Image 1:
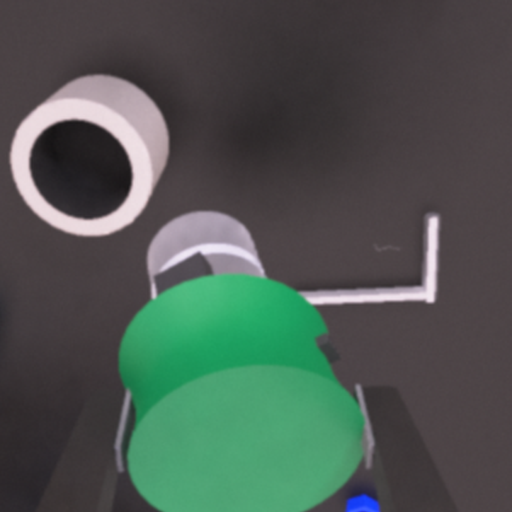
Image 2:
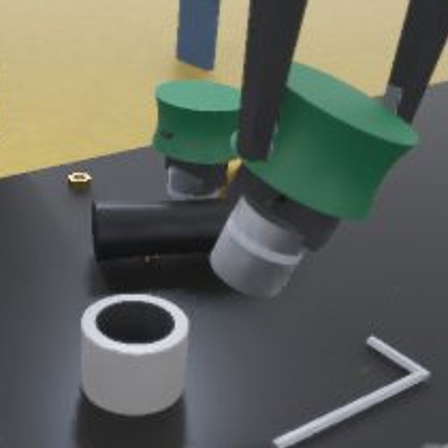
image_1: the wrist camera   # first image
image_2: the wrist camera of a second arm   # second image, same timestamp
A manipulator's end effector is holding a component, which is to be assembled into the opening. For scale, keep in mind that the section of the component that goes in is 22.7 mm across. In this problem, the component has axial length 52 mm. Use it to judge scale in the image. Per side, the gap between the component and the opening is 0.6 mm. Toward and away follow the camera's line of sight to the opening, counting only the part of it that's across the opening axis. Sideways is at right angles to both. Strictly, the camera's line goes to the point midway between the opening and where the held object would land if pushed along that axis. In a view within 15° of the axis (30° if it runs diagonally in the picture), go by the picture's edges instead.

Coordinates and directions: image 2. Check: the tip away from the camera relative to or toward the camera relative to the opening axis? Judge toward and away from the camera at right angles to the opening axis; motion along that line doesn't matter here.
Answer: Away

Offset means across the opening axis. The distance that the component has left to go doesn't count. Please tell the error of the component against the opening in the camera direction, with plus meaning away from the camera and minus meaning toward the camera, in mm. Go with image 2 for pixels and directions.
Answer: +6.3 mm

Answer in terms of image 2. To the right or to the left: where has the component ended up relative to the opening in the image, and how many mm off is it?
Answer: To the right, 30.6 mm

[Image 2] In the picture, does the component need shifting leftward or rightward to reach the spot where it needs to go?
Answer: It needs shifting leftward.

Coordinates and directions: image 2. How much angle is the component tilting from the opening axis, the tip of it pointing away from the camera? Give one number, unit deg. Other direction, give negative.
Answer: 0

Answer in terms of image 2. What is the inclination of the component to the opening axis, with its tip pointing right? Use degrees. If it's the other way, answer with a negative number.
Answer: -19
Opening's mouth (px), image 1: [81, 171]
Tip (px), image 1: [200, 254]
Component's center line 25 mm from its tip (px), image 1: [220, 334]
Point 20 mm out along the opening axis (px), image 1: [53, 205]
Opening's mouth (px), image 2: [135, 321]
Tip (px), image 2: [244, 274]
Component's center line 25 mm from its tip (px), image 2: [287, 198]
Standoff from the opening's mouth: 1.54 cm
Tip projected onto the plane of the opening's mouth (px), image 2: [237, 319]
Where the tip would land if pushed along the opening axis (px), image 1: [208, 224]

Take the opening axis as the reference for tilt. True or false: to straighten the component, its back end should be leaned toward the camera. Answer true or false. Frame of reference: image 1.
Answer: true

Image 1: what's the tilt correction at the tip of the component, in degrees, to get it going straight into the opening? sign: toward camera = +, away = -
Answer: -2°
